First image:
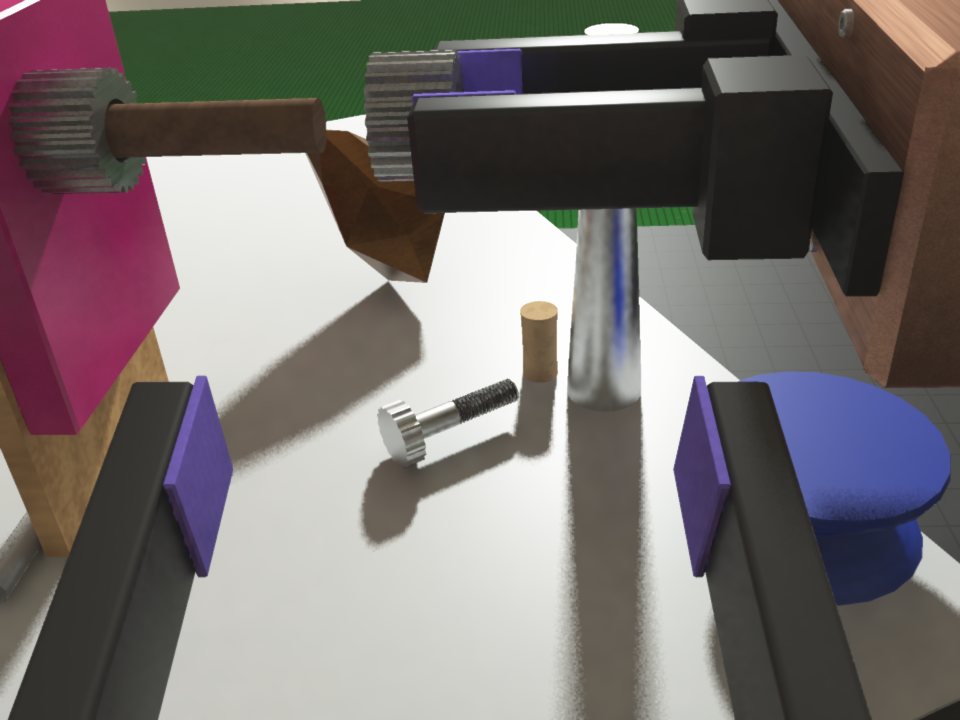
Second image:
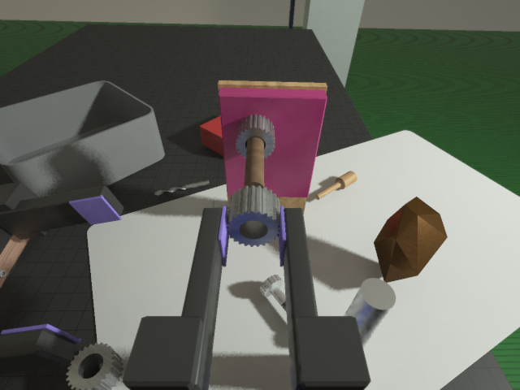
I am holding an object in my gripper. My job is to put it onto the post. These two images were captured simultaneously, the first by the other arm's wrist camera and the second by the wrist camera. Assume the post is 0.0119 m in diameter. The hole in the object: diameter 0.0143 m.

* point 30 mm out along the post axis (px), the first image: (453, 121)
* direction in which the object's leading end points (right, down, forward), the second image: [0.00, -0.70, 0.71]
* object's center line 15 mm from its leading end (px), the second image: (253, 225)
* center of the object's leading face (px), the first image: (377, 118)
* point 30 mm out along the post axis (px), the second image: (252, 229)
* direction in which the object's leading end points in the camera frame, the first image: [-1.00, 0.00, 0.09]
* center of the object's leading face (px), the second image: (254, 204)
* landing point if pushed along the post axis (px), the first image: (319, 119)
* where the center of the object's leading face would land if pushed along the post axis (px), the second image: (254, 188)
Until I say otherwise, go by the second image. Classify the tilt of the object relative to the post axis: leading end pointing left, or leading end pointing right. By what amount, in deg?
0°
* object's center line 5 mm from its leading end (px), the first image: (399, 117)
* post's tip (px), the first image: (319, 125)
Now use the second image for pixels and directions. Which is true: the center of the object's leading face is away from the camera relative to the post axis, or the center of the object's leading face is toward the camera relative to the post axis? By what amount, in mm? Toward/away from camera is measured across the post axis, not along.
toward, 1.2 mm
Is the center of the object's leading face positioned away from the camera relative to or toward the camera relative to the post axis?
toward
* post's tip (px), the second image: (254, 189)
